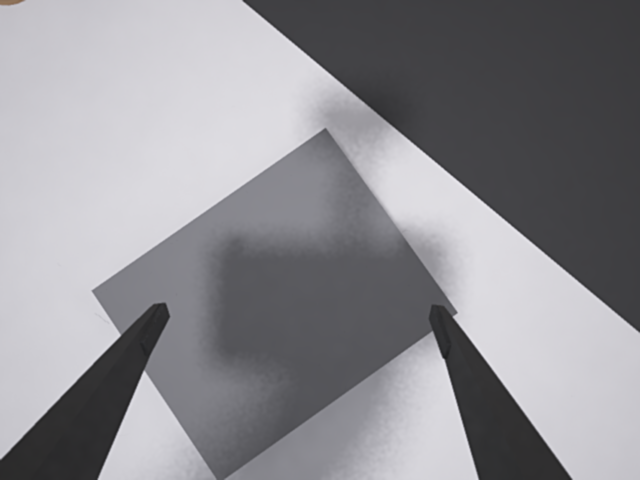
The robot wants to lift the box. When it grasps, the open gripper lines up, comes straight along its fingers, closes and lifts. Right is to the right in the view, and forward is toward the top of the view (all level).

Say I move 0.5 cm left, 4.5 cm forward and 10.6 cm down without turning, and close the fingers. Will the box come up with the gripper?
No.

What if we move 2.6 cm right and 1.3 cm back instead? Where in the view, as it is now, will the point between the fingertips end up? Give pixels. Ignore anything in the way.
[370, 345]

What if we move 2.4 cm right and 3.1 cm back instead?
[365, 397]

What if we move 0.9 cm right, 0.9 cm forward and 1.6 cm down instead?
[323, 281]

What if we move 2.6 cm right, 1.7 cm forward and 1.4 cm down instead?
[366, 262]
